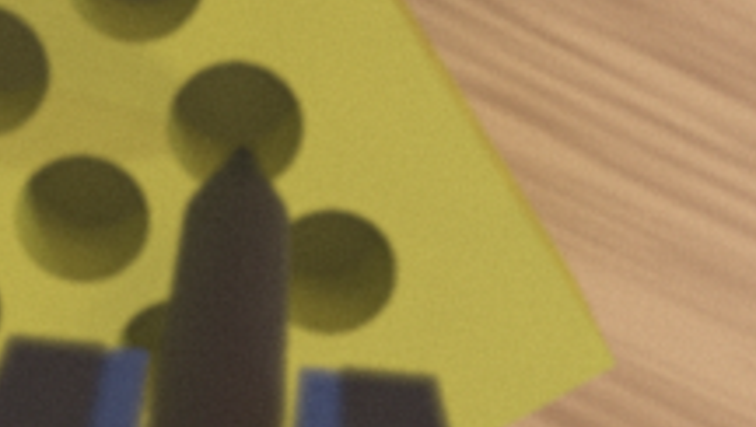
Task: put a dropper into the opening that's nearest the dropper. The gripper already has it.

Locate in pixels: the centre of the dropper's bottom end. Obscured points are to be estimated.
(243, 155)

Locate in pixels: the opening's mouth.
(235, 127)

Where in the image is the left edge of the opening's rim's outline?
(166, 127)

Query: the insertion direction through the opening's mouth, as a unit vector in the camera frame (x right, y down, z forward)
[-0.02, -0.31, 0.95]

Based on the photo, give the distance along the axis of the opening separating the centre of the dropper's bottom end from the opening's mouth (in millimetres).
2.3

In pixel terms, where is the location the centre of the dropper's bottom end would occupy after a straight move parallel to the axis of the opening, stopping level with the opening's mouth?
(243, 147)

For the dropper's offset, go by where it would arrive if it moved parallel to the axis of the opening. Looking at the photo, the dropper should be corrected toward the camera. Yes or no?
Yes

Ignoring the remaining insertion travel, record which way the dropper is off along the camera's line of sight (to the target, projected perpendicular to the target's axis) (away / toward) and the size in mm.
Away, 1.8 mm

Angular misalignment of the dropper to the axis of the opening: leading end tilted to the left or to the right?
right

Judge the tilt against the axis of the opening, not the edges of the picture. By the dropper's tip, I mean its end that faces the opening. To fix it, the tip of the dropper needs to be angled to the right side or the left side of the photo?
It needs to be angled to the left side.

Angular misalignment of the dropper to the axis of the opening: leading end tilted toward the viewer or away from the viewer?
toward

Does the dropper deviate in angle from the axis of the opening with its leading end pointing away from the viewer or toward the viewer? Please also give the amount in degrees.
2° toward

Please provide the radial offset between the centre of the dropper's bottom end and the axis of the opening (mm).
1.9
